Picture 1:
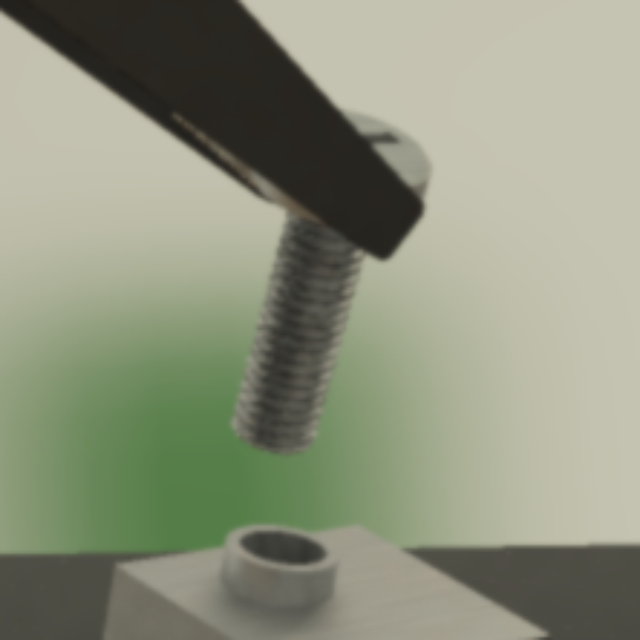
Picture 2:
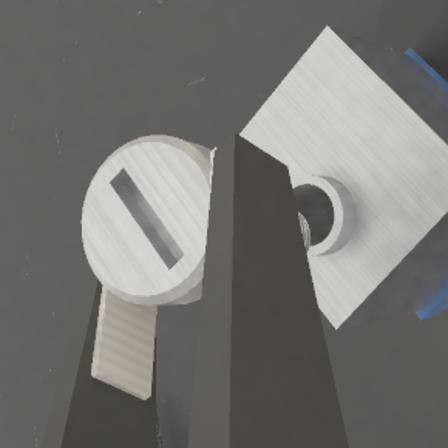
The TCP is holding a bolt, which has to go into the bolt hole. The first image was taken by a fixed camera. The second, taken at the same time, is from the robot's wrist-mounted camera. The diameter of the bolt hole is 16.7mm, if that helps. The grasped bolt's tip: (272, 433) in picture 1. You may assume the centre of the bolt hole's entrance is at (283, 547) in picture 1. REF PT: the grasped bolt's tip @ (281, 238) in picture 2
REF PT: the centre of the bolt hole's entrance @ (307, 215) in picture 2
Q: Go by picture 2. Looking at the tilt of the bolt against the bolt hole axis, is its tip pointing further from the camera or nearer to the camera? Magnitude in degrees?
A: Further, 9 degrees

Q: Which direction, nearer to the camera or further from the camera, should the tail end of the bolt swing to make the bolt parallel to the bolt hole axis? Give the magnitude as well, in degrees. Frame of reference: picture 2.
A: Further, 9 degrees

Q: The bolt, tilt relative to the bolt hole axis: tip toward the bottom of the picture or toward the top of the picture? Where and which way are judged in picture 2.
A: Down

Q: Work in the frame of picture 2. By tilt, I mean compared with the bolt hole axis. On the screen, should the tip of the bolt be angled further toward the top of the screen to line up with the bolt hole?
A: Yes

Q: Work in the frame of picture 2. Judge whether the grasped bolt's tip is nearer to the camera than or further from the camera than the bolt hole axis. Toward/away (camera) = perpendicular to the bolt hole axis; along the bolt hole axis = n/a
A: Nearer

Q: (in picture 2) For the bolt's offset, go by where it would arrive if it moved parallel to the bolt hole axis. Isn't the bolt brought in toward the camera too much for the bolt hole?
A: Yes

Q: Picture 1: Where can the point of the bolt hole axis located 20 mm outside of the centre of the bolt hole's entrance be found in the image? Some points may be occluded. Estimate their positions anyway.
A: (300, 451)

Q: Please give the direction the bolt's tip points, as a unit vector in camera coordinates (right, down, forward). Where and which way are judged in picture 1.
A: [-0.30, 0.85, 0.43]

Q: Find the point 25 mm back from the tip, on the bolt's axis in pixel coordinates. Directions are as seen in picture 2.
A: (235, 231)

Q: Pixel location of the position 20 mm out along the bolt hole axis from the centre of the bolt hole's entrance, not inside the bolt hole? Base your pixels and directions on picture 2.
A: (266, 214)

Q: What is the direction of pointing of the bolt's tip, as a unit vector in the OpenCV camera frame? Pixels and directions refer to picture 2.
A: [0.45, 0.22, 0.87]

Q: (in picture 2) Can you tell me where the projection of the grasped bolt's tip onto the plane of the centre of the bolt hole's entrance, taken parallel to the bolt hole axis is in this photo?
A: (332, 236)

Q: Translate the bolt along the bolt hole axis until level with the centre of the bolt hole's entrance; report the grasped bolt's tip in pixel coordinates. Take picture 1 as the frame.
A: (250, 557)
